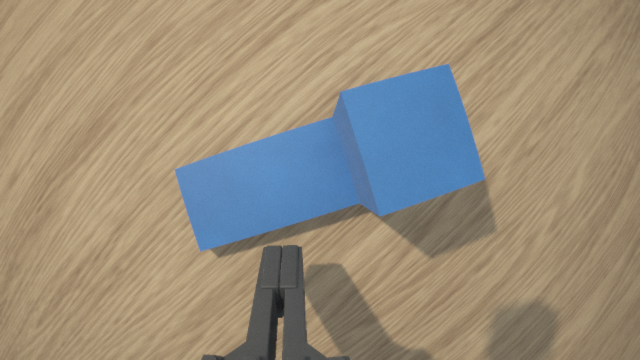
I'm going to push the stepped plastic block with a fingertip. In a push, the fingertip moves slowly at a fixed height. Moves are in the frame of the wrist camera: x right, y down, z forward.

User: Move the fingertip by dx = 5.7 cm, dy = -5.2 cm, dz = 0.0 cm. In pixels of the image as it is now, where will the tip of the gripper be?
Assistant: [398, 157]

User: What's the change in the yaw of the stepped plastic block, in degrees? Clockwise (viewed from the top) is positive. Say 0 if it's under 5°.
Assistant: -25

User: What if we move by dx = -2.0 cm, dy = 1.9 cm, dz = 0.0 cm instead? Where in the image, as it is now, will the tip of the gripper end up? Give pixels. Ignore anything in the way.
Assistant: [247, 296]

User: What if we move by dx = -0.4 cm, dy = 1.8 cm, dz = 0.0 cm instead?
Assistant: [277, 294]

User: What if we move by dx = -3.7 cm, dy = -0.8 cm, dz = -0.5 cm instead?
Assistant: [210, 246]

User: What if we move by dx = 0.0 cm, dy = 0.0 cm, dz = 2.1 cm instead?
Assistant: [287, 252]

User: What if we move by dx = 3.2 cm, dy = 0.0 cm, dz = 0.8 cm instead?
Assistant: [346, 258]

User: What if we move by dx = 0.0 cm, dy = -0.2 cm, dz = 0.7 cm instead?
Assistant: [285, 255]
